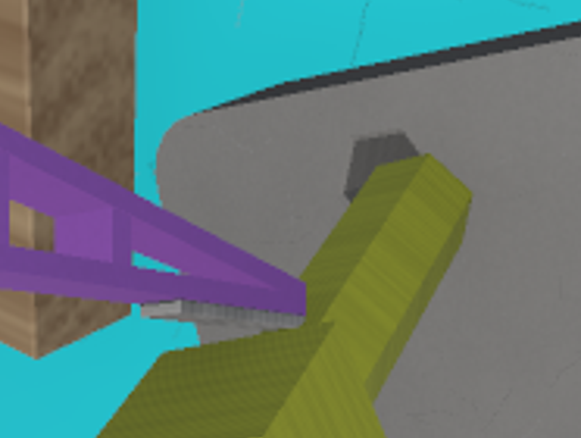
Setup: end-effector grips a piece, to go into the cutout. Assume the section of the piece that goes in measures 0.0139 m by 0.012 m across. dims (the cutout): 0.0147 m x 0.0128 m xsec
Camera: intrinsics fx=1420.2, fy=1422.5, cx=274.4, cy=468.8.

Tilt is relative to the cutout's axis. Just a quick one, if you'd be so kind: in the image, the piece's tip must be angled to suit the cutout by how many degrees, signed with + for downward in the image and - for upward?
+16°

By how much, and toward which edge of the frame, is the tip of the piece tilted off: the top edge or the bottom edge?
16° toward the top edge

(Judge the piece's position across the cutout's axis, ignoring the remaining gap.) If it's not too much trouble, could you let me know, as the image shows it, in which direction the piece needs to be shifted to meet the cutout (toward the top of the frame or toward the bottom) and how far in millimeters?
Toward the top of the frame, 3.3 mm

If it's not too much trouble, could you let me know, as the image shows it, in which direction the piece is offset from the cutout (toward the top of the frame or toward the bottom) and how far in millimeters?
Toward the bottom of the frame, 3.3 mm

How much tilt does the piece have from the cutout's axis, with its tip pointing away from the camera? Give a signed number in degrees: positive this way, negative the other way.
9

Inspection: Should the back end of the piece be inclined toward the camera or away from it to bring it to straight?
The back end should be inclined 9° away from the camera.

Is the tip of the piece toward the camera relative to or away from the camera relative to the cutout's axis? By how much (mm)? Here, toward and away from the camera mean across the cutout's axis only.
5.4 mm toward

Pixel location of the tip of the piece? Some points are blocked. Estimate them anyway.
[421, 202]

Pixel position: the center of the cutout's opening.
[387, 188]

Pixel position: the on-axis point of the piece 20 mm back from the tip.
[370, 284]

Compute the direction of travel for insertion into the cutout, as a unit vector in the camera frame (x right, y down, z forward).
[0.61, -0.40, 0.69]

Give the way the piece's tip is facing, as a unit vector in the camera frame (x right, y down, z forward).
[0.36, -0.59, 0.72]

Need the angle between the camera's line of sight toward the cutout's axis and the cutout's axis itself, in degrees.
37

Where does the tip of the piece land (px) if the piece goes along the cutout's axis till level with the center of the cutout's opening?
[430, 197]
